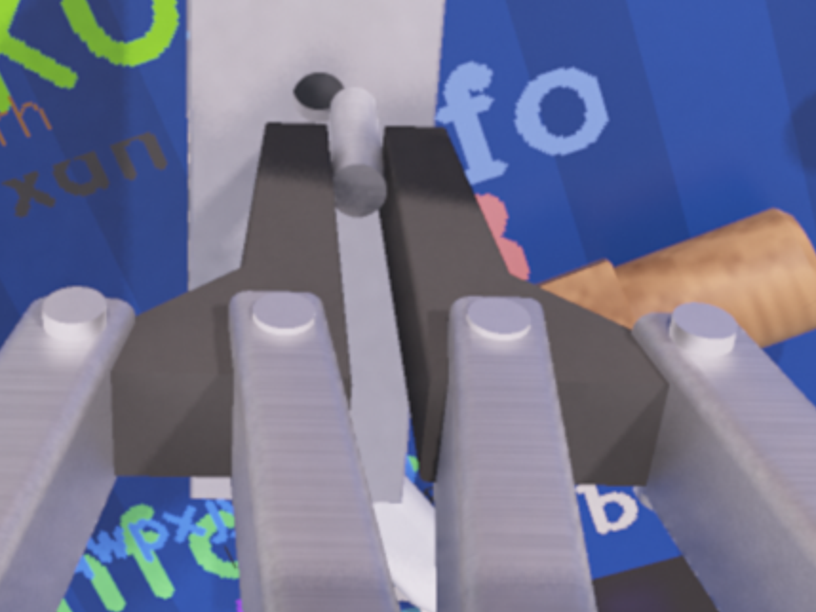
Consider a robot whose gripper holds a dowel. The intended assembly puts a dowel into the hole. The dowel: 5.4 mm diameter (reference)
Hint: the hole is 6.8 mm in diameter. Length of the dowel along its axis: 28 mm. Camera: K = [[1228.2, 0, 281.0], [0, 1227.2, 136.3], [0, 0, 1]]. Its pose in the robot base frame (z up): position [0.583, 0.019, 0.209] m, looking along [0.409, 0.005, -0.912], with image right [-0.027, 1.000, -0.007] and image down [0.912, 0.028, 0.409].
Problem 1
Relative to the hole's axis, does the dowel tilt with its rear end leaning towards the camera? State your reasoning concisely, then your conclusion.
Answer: If it were straight, the dowel would be seen about 23° from end-on
It's seen about 16° from end-on
Its rear end leans 23 - 16 = 7° towards the camera, so its tip points away from the camera
So: Yes

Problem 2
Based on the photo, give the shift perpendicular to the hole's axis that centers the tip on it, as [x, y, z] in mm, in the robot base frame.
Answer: [2.7, -3.7, 0.0]

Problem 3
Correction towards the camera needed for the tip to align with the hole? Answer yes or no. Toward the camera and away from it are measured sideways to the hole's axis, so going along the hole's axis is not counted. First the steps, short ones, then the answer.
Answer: Tip at [353, 109], hole at [319, 97]
Gap along the axis ≈ 10.1 mm
Pushed straight in, it lands at [349, 77]
Its miss has a component of 16.7 px towards the camera
Scale that way ≈ 7.5 px/mm
Offset = 16.7 / 7.5 = 2.2 mm
So: No

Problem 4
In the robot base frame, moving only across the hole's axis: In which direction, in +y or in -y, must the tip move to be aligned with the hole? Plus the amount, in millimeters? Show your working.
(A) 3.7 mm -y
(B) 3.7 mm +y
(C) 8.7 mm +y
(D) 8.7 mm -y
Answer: Move right ≈ -4.0 mm, along [-0.12, 0.99, 0.00]
Move away from the camera ≈ 2.2 mm, along [0.99, 0.12, 0.00]
y: -4.0 × 0.99 + 2.2 × 0.12 = -3.7 mm
So: A

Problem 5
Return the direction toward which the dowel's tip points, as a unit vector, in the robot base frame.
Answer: [0.12, 0.04, -0.99]

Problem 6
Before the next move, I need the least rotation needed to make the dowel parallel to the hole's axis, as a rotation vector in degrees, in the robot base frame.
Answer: [-2, 7, 0]

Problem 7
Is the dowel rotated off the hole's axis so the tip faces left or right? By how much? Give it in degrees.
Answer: 1 deg right

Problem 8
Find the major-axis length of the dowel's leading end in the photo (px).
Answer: 46

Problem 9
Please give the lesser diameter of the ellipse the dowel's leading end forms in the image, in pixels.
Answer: 44

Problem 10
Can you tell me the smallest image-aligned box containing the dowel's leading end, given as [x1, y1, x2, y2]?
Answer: [330, 87, 376, 131]

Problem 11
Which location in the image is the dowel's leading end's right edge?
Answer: [376, 107]

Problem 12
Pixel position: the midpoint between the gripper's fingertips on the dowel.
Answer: [353, 166]

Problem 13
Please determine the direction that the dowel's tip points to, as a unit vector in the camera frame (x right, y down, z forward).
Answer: [0.04, -0.29, 0.96]

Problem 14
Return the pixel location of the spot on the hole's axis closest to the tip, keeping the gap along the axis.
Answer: [321, 130]
